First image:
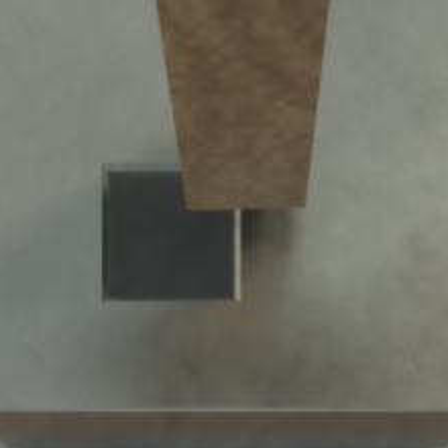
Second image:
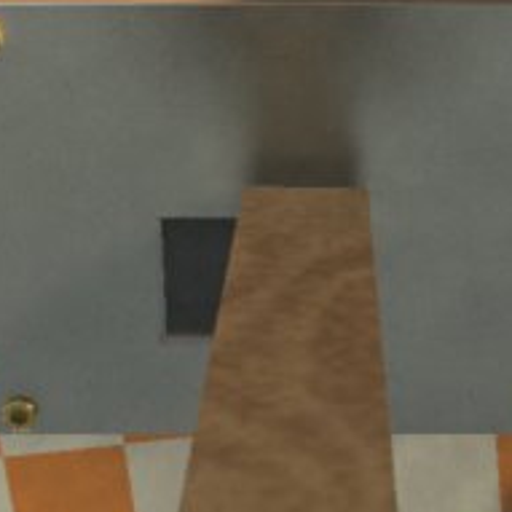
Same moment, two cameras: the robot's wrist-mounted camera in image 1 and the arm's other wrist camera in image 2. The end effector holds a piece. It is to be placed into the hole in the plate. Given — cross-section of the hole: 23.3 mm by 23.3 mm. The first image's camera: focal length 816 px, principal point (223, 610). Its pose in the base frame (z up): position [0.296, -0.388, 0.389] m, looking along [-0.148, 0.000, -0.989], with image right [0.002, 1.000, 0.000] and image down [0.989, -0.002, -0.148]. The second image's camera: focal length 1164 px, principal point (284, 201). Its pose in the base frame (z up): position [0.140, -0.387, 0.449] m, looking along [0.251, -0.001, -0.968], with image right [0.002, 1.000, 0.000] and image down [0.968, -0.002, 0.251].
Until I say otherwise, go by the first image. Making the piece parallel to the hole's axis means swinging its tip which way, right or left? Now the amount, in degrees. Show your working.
Tip at (246, 151)
30 mm back along its center line: (244, 17)
If it were straight, that would be at (252, 28)
The difference has a component of 7.4 px left
At about 7.31 px/mm, that's 7.4 / 7.31 = 1.0 mm
Its rear end leans asin(1.0 / 30) = 2° that way, so its tip points right
=> 2° left
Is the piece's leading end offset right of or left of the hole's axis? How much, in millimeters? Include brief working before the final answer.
Tip at (246, 151), hole at (171, 232)
Gap along the axis ≈ 7.1 mm
Pushed straight in, it lands at (245, 173)
Its miss has a component of 76.3 px right
Scale that way ≈ 5.49 px/mm
Offset = 76.3 / 5.49 = 13.9 mm
=> 13.9 mm right
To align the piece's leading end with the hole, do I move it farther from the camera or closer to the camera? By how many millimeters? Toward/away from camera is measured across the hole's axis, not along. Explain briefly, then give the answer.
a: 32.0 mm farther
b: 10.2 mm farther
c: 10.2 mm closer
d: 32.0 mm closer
The first image: tip at (246, 151), hole at (171, 232)
The second image: tip at (305, 244), hole at (228, 281)
Let g be the gap along the axis, d the offset away from the first image's camera, and s the offset to the right in the first image
s ≈ 13.9 mm
In the first image it looks 10.9 mm out along the axis: 0.42 g + 0.9 d - 0.09 s = 10.9
In the second image it looks -7.5 mm out along the axis: 0.46 g - 0.88 d - 0.13 s = -7.5
Solving: g = 7.1 mm, d = 10.2 mm
=> c
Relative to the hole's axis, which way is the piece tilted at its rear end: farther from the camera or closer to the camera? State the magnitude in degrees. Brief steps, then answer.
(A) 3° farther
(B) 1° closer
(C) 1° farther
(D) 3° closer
Tip at (246, 151)
30 mm back along its center line: (244, 17)
If it were straight, that would be at (252, 28)
The difference has a component of 11.0 px farther from the camera
At about 7.31 px/mm, that's 11.0 / 7.31 = 1.5 mm
Its rear end leans asin(1.5 / 30) = 3° that way, so its tip points closer to the camera
=> A
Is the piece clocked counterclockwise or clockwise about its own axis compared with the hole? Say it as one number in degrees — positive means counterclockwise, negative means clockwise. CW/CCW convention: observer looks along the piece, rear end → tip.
0
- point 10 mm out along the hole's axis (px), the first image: (167, 204)
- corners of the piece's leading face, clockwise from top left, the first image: (187, 96), (304, 93), (305, 207), (187, 210)
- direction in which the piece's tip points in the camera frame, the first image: [0.04, 0.05, 1.00]
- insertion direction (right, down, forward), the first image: [0.00, 0.00, 1.00]
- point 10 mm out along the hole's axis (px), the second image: (225, 308)
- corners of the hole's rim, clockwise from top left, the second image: (160, 222), (294, 222), (293, 339), (165, 339)
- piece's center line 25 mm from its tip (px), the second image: (302, 308)
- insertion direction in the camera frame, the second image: [0.00, -0.39, 0.92]
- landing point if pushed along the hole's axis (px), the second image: (304, 227)
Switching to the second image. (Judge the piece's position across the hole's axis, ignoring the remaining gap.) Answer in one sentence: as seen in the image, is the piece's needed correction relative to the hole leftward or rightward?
Its needed correction is leftward.
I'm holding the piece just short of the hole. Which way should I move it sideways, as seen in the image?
Left.
